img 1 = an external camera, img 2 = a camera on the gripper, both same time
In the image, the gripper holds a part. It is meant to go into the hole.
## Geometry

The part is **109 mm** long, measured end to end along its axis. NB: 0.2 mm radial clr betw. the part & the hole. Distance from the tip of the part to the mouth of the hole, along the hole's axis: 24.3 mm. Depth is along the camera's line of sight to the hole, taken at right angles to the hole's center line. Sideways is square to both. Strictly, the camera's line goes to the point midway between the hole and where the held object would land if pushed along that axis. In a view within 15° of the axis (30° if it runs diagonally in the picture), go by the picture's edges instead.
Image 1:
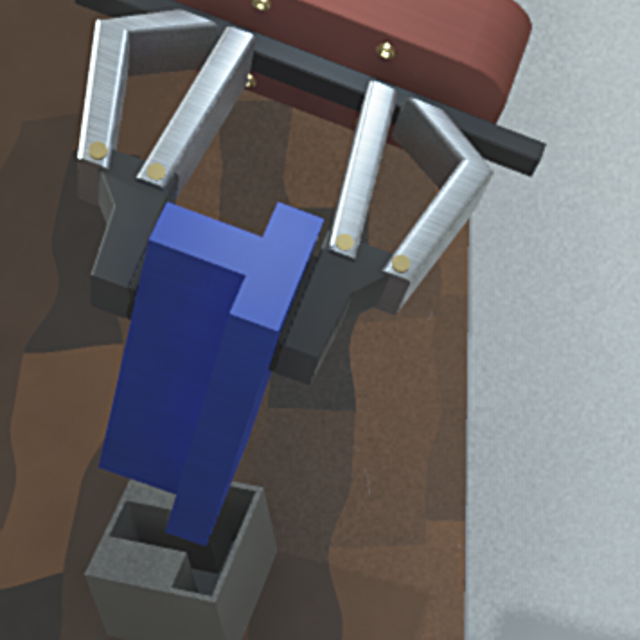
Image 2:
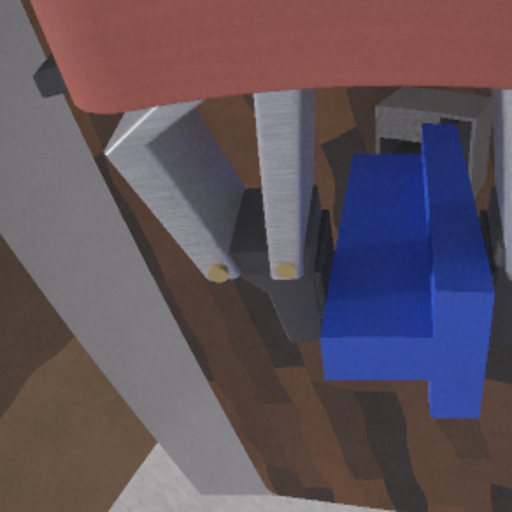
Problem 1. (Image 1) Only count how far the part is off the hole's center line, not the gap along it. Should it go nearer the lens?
Yes
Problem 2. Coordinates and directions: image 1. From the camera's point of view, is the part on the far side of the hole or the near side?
The far side
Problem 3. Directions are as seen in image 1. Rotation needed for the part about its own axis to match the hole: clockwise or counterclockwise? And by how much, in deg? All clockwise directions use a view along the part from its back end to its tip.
Clockwise, 2°
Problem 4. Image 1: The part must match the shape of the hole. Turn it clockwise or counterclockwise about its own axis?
Clockwise
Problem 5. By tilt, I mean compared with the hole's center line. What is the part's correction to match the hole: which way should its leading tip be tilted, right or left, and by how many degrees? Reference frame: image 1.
Right, 15 degrees
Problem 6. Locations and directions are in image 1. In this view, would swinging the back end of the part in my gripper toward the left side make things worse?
No
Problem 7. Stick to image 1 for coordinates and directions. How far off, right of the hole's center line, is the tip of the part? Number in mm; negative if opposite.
2
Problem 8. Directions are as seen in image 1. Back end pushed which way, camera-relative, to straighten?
Away from the camera.
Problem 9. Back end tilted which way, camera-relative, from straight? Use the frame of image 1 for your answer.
Toward the camera.
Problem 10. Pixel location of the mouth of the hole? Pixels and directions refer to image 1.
(175, 530)
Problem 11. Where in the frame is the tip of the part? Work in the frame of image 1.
(166, 471)
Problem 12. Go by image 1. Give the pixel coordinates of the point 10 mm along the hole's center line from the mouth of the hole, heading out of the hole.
(169, 511)
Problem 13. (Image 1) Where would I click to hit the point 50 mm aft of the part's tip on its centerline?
(193, 378)
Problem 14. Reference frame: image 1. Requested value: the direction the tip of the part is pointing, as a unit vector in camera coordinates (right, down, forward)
[-0.31, 0.60, 0.74]
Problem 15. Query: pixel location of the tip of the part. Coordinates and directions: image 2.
(404, 169)
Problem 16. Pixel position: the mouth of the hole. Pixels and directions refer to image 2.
(423, 157)
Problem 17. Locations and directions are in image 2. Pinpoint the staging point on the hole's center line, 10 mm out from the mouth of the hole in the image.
(415, 165)
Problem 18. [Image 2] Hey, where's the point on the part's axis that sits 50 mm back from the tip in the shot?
(404, 231)
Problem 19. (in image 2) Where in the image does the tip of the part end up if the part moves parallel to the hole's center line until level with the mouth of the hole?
(423, 148)
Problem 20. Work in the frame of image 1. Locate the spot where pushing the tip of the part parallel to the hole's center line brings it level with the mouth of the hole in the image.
(180, 518)
